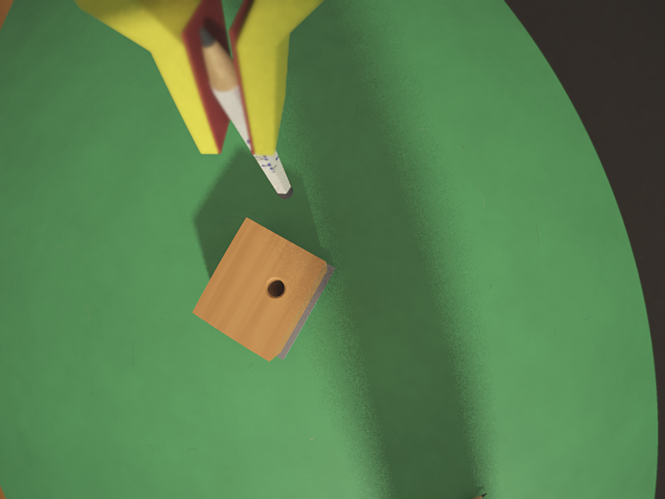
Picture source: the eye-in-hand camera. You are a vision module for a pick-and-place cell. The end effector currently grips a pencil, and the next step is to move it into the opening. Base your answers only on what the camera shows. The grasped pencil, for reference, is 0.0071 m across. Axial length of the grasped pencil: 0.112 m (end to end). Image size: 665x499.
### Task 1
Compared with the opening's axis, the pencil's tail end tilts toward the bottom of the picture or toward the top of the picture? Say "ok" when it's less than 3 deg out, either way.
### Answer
Down
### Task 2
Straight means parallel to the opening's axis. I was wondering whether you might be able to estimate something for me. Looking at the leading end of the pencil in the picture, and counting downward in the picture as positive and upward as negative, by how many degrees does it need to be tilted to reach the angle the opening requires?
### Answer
+7.1°
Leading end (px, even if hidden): (285, 191)
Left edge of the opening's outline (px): (266, 287)
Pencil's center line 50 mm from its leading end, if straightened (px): (263, 139)
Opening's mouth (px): (275, 287)
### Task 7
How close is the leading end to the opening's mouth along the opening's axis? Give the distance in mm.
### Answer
Can't tell exactly when looking along the axis: roughly 0 to 8 mm. A look from the side would settle it.
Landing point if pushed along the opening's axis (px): (285, 192)
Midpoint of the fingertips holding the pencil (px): (244, 121)
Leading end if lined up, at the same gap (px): (275, 287)
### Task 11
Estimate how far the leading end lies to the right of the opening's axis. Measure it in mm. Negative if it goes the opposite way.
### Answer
3.3
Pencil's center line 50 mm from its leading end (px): (267, 157)
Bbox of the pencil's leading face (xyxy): [279, 186, 291, 197]
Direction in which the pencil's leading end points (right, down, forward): [-0.02, 0.04, 1.00]
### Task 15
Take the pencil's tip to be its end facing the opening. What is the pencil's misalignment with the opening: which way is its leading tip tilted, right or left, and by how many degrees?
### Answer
Left, 1.7 degrees
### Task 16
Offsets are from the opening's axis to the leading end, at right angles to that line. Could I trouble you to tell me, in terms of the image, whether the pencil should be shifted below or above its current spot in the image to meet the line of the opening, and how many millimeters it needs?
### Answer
Below, 42.5 mm
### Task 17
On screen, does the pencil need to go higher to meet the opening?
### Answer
No
